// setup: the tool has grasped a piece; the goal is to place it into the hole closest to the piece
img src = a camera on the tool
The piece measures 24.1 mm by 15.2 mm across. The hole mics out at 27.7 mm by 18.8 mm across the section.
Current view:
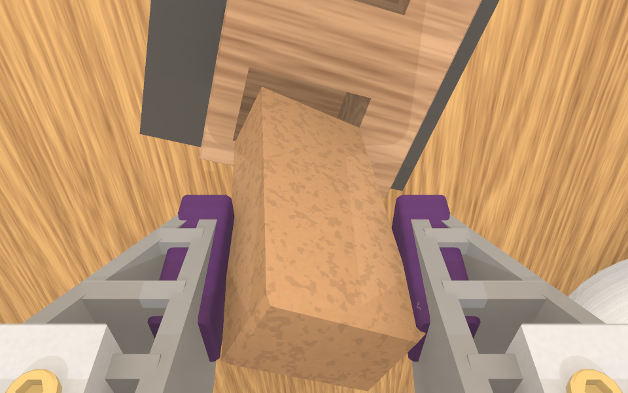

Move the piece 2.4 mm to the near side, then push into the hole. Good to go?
No. Tilt the piece's tail end 3.0° left, pivoting on its tip. Turn it 11.1° counterclockwise, as seen from its tail end. Then make that move, and slide it straight in.

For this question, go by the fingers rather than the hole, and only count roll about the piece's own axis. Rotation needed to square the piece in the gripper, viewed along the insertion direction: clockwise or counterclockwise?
Counterclockwise

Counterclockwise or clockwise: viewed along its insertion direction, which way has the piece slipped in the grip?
It has slipped clockwise in the grip.

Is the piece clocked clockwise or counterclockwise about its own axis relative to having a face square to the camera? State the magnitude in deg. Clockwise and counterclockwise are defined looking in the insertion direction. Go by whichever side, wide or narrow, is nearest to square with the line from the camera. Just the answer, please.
Clockwise, 32.4°
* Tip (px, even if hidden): [296, 132]
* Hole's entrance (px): [300, 119]
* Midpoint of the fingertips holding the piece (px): [314, 216]
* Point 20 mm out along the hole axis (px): [302, 170]
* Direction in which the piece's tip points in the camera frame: [-0.09, -0.63, 0.77]
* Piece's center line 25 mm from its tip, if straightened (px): [298, 201]
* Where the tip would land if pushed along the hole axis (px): [296, 129]
